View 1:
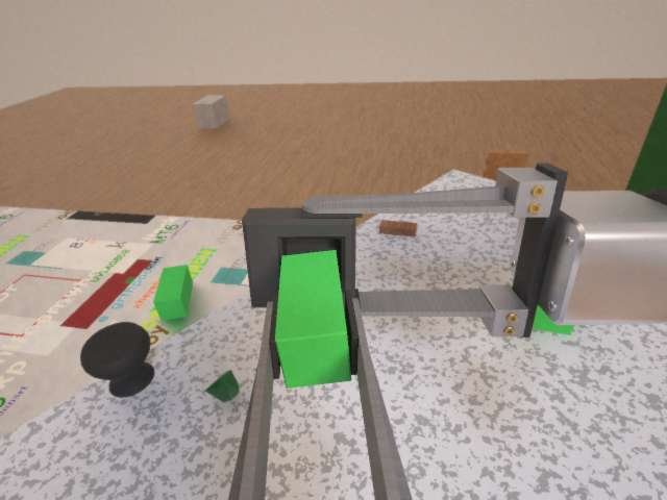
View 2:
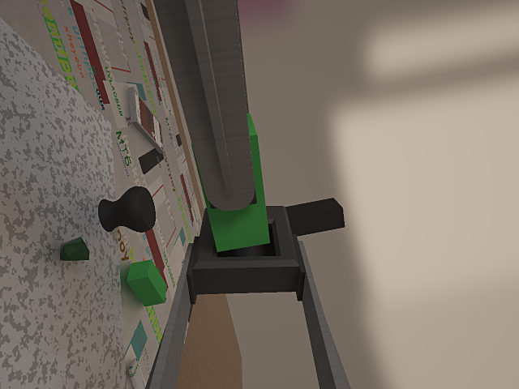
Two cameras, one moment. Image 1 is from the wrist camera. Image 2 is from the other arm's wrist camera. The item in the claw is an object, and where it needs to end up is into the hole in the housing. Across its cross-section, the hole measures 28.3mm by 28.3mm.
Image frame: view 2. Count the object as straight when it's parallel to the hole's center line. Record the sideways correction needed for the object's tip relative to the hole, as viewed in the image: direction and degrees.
Left, 6.8°
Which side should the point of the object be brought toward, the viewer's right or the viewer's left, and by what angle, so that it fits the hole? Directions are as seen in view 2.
The viewer's left, 6.8°
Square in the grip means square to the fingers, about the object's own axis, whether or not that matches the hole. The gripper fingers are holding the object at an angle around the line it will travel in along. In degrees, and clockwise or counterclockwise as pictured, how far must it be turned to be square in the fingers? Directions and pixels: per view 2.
5.2 degrees, clockwise
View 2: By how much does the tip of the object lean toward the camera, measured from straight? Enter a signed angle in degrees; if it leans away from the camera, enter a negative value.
-4.7°
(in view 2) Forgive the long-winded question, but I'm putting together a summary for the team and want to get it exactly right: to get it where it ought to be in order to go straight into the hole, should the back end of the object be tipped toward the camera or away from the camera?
Away
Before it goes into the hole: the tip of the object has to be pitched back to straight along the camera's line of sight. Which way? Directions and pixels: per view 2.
Toward the lens
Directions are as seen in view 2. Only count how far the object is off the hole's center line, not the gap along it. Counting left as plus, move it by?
-2.3 mm
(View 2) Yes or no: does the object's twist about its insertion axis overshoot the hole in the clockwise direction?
No
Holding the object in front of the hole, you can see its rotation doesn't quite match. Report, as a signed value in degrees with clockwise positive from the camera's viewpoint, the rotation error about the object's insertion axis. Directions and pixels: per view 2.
-4.7 degrees
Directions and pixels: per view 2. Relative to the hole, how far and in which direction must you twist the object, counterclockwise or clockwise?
Twist it 4.7° clockwise.
